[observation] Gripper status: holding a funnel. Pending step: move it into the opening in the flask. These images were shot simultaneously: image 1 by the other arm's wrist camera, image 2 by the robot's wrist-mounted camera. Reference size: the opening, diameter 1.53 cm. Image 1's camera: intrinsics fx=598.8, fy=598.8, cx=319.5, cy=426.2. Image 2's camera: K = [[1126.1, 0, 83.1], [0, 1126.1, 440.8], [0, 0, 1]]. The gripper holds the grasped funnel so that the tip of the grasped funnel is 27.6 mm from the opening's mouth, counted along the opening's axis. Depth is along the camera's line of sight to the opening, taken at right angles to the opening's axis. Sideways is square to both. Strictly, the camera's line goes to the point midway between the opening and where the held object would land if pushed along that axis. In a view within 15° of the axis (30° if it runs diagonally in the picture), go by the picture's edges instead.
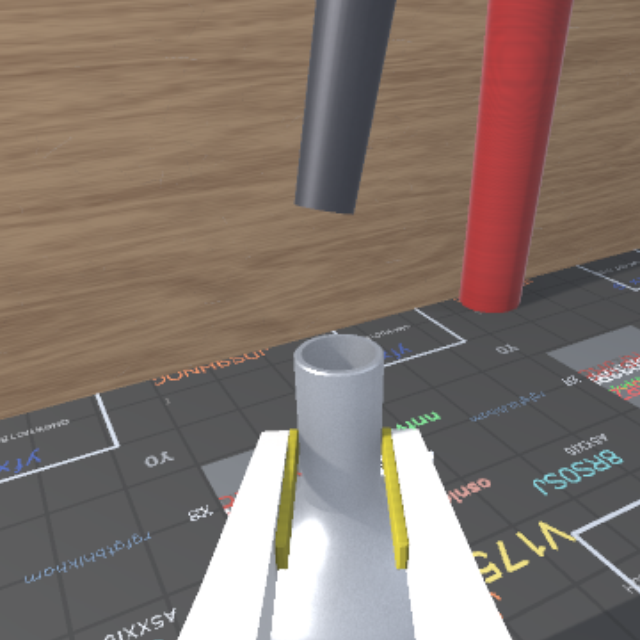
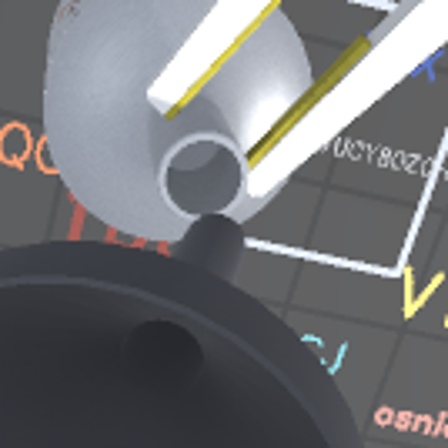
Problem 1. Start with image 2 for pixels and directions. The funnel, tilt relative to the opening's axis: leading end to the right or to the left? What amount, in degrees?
right, 15°
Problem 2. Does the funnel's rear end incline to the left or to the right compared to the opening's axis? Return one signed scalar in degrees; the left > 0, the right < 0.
15
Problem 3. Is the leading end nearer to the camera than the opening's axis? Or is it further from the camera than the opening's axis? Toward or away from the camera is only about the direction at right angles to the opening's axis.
further
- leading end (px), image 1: [324, 209]
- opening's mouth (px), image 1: [338, 352]
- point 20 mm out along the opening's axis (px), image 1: [337, 255]
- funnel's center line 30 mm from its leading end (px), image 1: [353, 17]
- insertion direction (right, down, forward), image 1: [0.03, 0.83, 0.56]
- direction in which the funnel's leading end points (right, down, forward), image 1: [-0.16, 0.91, 0.39]
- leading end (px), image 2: [215, 243]
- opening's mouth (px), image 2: [203, 178]
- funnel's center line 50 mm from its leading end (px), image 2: [160, 361]
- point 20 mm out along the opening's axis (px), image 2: [214, 208]
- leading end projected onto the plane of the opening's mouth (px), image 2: [199, 199]
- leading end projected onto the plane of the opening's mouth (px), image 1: [327, 345]
